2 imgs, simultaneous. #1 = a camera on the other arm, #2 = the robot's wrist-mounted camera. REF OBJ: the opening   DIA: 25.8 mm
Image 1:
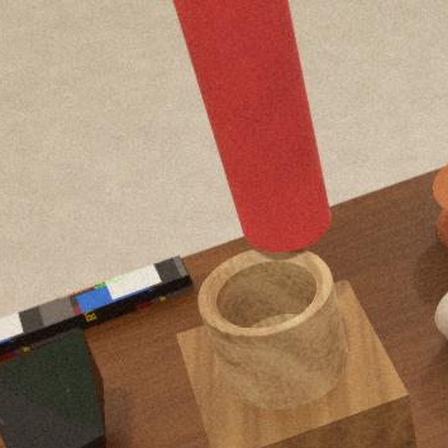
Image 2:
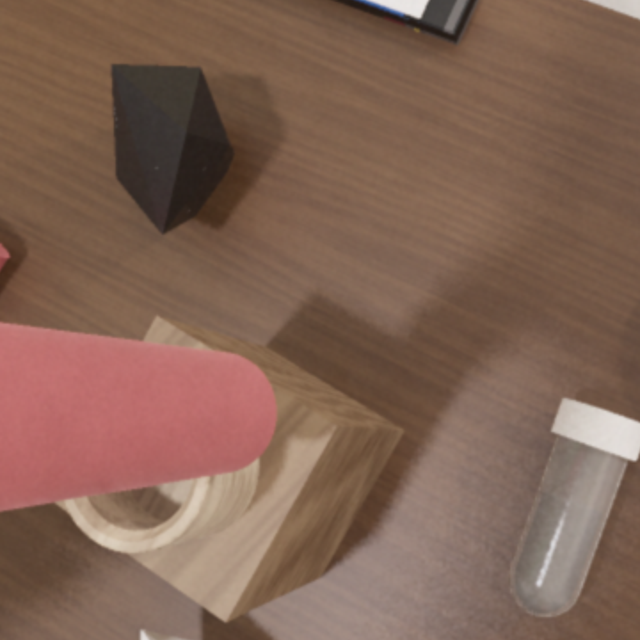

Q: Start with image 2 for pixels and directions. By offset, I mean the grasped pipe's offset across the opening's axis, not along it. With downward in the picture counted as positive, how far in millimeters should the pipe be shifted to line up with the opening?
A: +11.5 mm
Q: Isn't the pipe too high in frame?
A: Yes
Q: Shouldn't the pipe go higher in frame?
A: No
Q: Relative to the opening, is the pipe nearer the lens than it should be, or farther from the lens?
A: Nearer
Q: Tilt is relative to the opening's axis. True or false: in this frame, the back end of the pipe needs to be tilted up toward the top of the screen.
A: True
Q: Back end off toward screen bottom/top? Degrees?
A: Toward screen bottom, 2°
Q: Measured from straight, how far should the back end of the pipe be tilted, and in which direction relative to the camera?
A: 2°, toward the camera
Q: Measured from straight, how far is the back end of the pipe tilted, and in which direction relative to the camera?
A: 2°, away from the camera
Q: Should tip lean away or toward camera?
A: away
